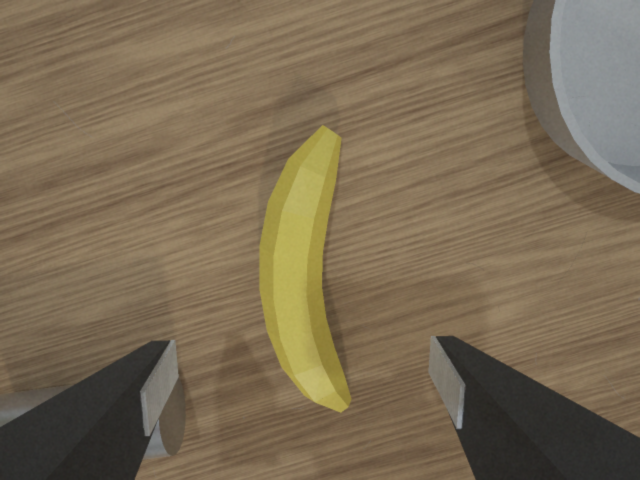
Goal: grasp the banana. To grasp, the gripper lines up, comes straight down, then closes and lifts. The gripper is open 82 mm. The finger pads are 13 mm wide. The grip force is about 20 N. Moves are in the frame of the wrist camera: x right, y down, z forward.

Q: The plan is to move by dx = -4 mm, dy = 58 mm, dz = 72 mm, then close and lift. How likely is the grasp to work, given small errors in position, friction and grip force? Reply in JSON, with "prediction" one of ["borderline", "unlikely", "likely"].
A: {"prediction": "unlikely"}

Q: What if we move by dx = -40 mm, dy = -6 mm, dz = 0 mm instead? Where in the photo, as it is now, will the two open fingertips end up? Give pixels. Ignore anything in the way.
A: (54, 338) and (309, 334)

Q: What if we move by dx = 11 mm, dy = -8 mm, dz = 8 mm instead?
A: (218, 327) and (456, 324)

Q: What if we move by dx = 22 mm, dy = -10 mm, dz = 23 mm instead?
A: (254, 315) and (472, 312)

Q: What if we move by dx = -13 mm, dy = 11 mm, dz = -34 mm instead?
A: (80, 437) and (410, 429)

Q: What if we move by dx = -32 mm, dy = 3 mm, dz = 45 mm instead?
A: (134, 338) and (329, 335)

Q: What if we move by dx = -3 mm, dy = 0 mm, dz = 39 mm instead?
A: (200, 332) and (399, 329)
